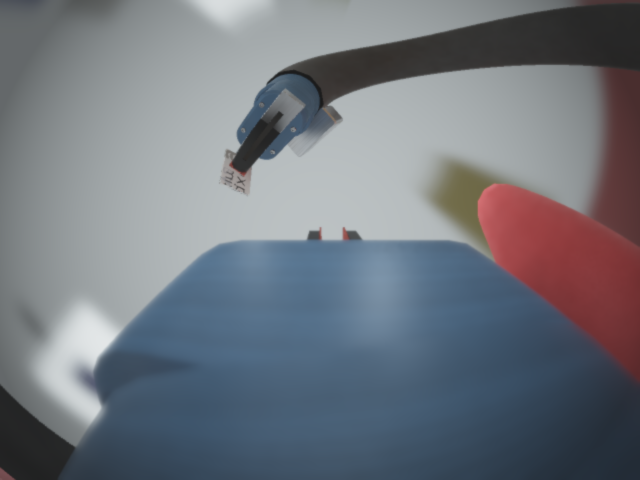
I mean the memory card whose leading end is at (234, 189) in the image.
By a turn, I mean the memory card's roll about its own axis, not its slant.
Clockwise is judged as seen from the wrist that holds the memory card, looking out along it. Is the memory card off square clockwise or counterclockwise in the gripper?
Counterclockwise

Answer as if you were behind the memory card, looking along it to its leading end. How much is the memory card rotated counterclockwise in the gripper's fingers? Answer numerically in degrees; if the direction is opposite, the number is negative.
+9

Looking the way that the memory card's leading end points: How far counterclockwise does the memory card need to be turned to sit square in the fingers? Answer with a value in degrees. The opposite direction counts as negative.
-9
